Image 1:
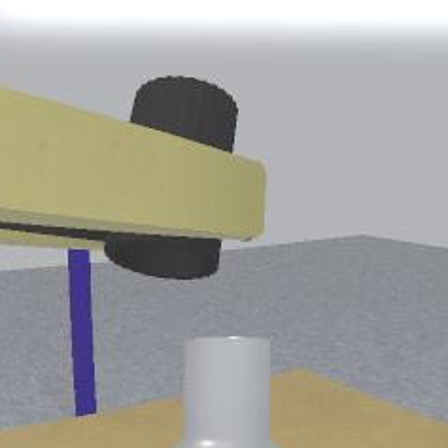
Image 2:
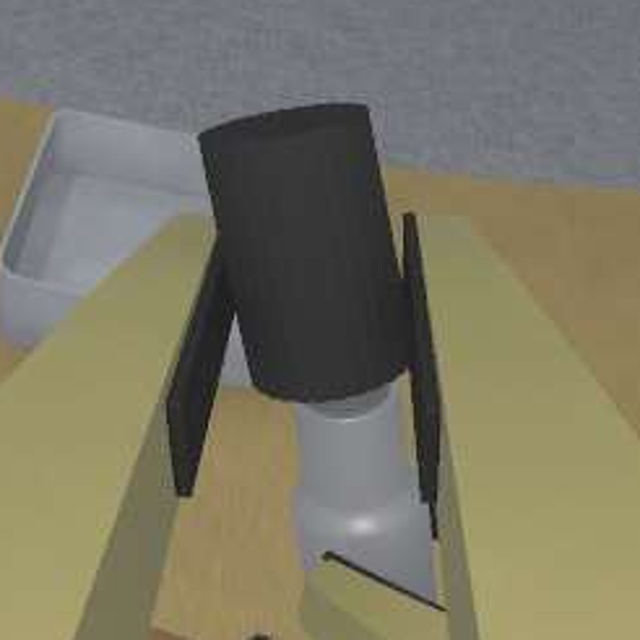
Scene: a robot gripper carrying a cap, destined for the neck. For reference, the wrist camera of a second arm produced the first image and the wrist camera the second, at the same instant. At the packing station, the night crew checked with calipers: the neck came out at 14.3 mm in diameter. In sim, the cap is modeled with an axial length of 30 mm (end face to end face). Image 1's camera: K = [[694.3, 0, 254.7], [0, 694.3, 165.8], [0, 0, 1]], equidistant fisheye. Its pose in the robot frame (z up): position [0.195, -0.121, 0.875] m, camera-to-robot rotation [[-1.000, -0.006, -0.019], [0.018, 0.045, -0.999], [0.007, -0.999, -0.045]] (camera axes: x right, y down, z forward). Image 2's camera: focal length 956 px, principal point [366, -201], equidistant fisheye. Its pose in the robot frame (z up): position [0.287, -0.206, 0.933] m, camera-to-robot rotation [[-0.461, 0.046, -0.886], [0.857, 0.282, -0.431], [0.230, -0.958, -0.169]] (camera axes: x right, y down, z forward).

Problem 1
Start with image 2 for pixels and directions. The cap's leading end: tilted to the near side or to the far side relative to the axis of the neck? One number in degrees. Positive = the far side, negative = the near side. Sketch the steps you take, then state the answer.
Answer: If it were straight, the cap would be seen about 56° from end-on
It's seen about 66° from end-on
Its back end leans 66 - 56 = 10° to the far side, so its leading end points to the near side
Answer: -10
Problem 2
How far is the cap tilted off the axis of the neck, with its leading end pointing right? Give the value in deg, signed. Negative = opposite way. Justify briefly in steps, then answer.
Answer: Leading end at [333, 366]
20 mm back along its center line: [299, 206]
If it were straight, that would be at [314, 214]
The difference has a component of 14.6 px left
At about 9.28 px/mm, that's 14.6 / 9.28 = 1.6 mm
Its back end leans asin(1.6 / 20) = 5° that way, so its leading end points right
Answer: 5
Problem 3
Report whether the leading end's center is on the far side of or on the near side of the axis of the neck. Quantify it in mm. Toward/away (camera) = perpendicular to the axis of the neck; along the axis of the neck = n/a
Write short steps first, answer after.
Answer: Image 2: leading end at [333, 366], neck at [345, 389]
Image 1: leading end at [160, 261], neck at [227, 339]
Let g be the gap along the axis, d the offset away from image 2's camera, and s the offset to the right in image 2
s ≈ -1.1 mm
In image 2 it looks 2.9 mm out along the axis: 0.81 g + 0.58 d = 2.9
In image 1 it looks -10.9 mm across the axis (right is positive): 0.85 d + 0.53 s = -10.9
Solving: g = 12.3 mm, d = -12.1 mm
Answer: 12.1 mm to the near side
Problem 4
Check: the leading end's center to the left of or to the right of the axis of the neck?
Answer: Left
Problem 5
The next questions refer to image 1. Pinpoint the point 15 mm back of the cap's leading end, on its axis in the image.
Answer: [173, 178]
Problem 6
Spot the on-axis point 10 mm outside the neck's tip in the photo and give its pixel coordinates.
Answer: [227, 280]
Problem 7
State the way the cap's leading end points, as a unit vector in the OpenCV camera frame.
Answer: [-0.10, 0.88, -0.46]
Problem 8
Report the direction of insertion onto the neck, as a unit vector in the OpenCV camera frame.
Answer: [0.00, 0.95, -0.31]
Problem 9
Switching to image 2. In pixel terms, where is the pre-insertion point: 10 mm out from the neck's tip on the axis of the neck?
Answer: [337, 327]
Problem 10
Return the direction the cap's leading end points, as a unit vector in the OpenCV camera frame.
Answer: [0.18, 0.97, -0.16]
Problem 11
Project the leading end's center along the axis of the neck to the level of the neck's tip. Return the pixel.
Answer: [343, 445]
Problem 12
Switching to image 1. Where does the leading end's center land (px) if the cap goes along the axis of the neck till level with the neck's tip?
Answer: [158, 335]
